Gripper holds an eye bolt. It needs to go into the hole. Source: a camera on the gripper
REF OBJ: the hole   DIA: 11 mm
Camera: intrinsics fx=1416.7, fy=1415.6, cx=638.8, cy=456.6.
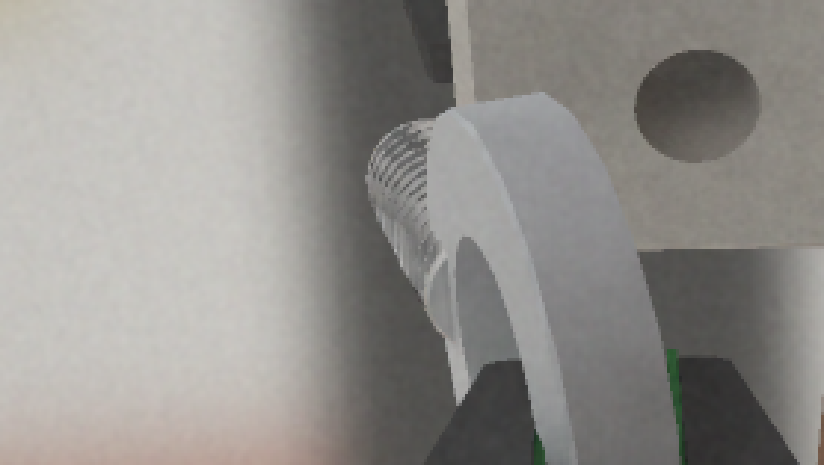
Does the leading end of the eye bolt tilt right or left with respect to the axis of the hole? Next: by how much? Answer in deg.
18° left
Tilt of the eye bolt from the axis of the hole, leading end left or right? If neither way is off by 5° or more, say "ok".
left
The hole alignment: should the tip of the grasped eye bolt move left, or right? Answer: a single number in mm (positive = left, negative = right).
-23
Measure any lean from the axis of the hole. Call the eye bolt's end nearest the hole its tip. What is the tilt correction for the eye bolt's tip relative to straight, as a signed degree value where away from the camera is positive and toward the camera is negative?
-8°
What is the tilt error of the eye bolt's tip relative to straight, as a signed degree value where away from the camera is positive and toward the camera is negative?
+8°
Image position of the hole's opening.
[697, 108]
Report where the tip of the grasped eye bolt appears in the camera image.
[424, 175]
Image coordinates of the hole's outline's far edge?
[692, 162]
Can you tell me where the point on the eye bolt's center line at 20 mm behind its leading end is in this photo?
[491, 289]
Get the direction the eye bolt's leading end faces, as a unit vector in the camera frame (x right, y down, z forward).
[-0.35, -0.55, 0.76]
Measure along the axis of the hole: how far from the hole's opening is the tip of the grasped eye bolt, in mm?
11 mm
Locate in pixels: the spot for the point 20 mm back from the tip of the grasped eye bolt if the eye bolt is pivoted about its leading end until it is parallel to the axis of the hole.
[401, 328]
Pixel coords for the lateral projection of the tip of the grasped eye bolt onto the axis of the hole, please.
[705, 174]
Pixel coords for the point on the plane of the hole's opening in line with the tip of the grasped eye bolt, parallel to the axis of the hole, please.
[435, 108]
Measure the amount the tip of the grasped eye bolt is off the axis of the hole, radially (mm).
23
